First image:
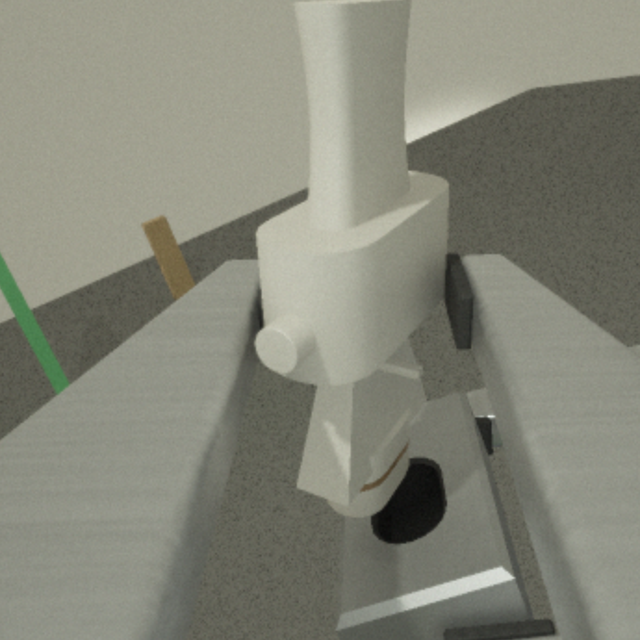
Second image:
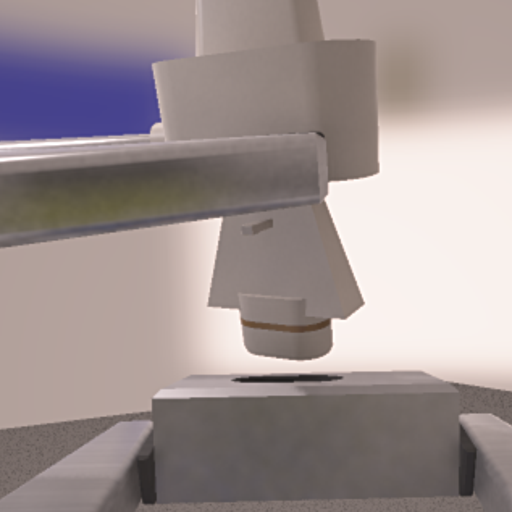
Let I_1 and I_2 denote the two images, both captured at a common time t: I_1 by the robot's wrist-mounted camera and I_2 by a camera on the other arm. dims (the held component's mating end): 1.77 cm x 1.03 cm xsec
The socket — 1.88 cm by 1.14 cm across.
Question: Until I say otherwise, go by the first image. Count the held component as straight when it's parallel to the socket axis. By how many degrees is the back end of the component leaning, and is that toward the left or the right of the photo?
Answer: 18°, toward the right.
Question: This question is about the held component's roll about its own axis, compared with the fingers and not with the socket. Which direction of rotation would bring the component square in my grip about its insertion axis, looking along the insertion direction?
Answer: Counterclockwise
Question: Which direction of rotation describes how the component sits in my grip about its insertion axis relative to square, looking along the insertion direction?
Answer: Clockwise
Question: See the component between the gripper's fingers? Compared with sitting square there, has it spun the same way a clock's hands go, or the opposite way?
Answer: It has spun the same way as a clock's hands, by 28°.
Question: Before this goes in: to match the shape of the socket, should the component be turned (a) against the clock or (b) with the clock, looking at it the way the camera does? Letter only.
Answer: a
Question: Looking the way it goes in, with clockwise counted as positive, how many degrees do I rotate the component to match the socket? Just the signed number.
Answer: -28
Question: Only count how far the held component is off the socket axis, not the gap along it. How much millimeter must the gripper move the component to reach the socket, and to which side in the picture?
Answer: 5 mm to the right
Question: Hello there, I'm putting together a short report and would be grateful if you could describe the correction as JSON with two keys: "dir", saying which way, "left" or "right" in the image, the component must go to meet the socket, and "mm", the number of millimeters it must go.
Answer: {"dir": "right", "mm": 5}
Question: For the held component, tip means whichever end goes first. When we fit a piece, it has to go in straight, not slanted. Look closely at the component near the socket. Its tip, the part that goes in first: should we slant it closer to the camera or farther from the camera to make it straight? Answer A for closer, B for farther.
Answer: A
